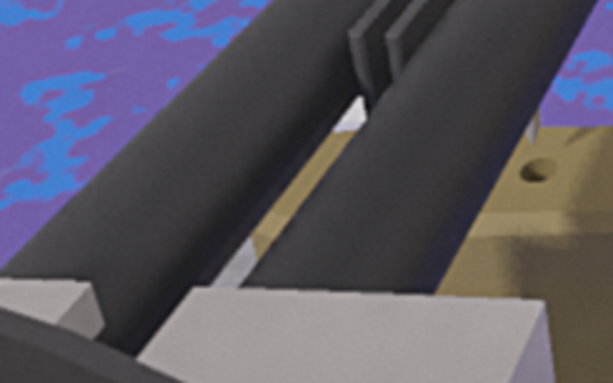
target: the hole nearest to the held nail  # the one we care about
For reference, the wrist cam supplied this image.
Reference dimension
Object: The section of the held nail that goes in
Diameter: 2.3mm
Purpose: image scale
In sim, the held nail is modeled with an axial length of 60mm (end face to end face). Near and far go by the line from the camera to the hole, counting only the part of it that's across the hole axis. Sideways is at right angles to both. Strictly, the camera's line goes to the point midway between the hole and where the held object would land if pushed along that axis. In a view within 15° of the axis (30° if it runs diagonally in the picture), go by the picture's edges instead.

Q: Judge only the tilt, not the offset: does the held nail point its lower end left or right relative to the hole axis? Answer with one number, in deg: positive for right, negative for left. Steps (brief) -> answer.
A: Lower end at [533, 144]
10 mm back along its center line: [527, 80]
If it were straight, that would be at [524, 77]
The difference has a component of 2.5 px right
At about 9.16 px/mm, that's 2.5 / 9.16 = 0.3 mm
Its rear end leans asin(0.3 / 10) = 2° that way, so its lower end points left
So: -2
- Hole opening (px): [538, 170]
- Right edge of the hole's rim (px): [558, 165]
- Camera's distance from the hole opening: 16.4 cm
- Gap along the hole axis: 3.9 mm
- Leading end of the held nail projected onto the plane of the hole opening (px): [536, 169]
